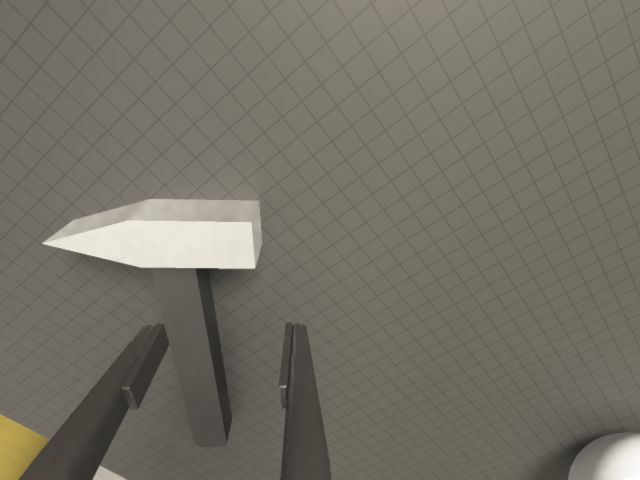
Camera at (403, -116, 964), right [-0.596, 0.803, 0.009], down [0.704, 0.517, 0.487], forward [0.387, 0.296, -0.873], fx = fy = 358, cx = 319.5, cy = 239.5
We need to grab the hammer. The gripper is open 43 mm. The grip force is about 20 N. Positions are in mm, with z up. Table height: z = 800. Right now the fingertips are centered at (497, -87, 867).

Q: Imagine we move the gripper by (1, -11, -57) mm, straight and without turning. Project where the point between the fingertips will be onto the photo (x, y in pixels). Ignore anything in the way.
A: (232, 241)

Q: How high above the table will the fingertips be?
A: 10 mm

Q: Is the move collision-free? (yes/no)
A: no

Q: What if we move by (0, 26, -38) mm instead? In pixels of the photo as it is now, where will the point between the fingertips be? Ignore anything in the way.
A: (292, 299)

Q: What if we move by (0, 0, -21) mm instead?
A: (238, 295)

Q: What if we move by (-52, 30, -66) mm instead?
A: (362, 199)

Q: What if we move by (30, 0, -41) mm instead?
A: (215, 309)

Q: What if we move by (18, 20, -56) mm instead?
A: (266, 294)

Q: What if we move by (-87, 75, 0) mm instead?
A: (558, 272)
